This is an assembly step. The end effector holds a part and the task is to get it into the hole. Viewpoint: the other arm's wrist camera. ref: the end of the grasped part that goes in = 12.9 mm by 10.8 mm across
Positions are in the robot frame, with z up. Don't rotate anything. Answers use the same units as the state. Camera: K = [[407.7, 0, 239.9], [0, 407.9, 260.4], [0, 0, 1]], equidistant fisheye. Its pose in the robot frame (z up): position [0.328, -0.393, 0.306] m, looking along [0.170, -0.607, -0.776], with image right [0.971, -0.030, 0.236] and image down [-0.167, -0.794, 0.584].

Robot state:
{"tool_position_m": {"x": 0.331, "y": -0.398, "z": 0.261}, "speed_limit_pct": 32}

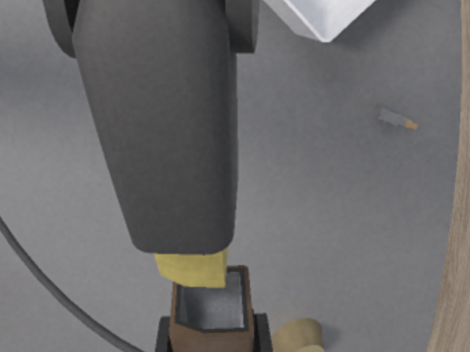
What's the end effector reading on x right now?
0.331 m
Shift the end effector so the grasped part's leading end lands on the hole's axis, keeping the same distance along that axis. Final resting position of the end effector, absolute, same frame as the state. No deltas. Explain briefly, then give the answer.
Now at {"x": 0.331, "y": -0.398, "z": 0.261}
Move by {"x": 0.002, "y": 0.000, "z": 0.002}
x: 0.331 + 0.002 = 0.333
y: -0.398 + 0.000 = -0.398
z: 0.261 + 0.002 = 0.263
So: {"x": 0.333, "y": -0.398, "z": 0.263}
